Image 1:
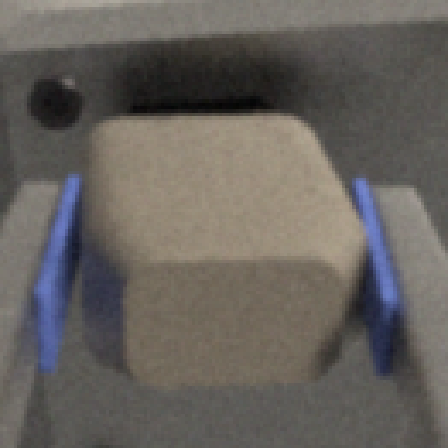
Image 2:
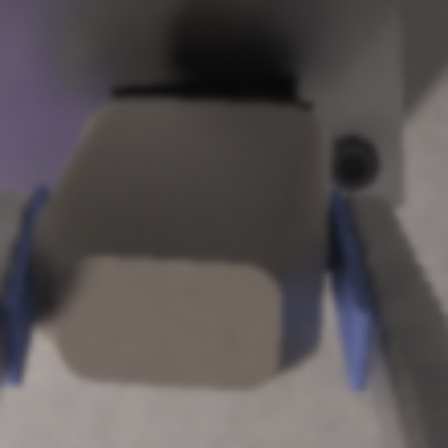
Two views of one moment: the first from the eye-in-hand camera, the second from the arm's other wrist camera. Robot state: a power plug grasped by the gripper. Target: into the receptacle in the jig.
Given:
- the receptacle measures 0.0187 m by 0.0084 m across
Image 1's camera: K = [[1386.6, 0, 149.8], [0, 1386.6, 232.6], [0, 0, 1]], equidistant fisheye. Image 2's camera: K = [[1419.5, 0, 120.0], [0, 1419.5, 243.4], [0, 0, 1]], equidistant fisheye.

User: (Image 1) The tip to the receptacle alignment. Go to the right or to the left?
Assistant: Right
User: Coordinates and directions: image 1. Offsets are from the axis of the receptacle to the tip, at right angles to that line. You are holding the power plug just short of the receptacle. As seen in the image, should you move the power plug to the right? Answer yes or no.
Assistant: Yes
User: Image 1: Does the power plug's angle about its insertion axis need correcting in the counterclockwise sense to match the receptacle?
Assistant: Yes.
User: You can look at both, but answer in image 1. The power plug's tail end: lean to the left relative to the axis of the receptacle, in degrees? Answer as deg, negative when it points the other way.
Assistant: -6
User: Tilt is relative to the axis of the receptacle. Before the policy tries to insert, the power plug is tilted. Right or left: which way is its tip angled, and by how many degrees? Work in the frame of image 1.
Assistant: Left, 6 degrees
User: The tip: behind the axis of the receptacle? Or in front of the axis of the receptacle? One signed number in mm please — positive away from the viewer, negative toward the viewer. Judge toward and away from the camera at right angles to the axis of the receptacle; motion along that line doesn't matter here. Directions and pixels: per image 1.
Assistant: 0.0
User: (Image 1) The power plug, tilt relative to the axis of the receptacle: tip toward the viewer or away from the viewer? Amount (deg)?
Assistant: Away, 1°
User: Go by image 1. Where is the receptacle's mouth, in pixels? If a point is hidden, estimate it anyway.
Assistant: [199, 139]
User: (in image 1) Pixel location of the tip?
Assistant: [190, 152]
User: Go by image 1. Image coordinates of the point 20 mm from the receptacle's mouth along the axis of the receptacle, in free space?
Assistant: [196, 209]
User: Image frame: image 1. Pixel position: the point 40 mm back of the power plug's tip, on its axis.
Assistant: [234, 323]
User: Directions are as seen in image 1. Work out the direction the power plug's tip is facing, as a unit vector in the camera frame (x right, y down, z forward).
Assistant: [-0.05, -0.37, 0.93]
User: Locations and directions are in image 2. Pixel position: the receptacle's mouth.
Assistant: [207, 120]
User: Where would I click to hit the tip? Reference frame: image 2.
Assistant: [216, 135]
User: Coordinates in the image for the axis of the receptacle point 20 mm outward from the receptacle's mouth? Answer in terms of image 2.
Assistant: [209, 193]
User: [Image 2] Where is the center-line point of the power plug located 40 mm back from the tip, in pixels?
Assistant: [167, 324]
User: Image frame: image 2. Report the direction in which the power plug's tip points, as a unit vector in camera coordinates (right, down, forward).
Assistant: [0.15, -0.41, 0.90]
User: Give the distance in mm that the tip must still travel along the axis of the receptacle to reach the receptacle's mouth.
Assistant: 4.4 mm
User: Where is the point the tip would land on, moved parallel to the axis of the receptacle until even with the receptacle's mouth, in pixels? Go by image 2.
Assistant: [216, 121]
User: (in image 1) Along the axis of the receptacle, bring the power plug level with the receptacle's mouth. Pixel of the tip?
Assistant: [191, 138]
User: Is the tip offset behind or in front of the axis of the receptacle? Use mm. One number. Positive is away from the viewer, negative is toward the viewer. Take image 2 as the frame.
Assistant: 0.1
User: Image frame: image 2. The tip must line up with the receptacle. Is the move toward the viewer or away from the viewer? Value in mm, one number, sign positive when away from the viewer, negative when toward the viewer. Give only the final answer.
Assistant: -0.1
